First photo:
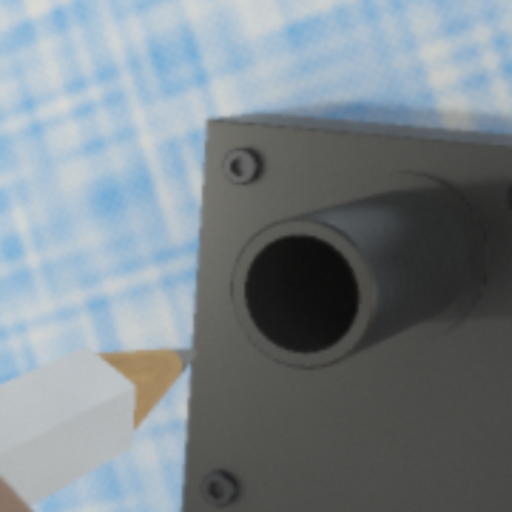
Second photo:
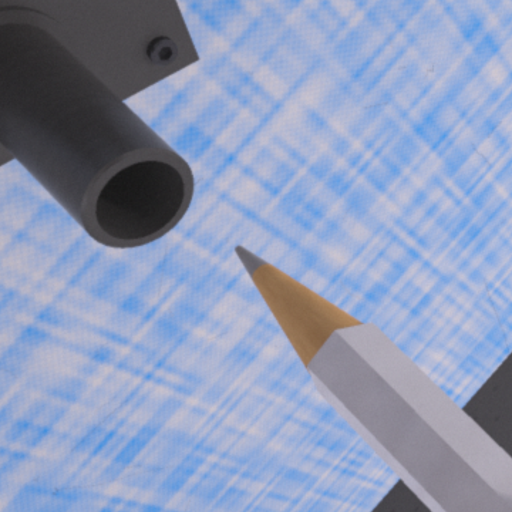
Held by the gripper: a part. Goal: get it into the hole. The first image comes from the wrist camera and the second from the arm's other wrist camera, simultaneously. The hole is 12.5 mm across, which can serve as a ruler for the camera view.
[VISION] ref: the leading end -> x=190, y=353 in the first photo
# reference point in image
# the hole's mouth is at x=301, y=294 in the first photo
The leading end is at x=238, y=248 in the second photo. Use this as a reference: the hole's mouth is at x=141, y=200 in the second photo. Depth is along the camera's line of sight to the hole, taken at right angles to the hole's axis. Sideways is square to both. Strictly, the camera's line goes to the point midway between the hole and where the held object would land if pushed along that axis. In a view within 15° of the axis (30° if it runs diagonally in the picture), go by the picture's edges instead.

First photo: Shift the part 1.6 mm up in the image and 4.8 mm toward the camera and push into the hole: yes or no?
No. Swing the part's back end 2° up in the image, pivoting on its leading end. Then make that move, and slide it straight in.
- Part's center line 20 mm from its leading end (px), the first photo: x=100, y=399
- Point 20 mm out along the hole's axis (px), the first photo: x=224, y=322
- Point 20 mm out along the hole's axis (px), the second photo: x=227, y=285
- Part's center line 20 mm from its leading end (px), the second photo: x=329, y=340
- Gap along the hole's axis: 19.1 mm
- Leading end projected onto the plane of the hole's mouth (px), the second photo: x=154, y=168
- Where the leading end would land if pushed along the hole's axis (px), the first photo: x=266, y=323
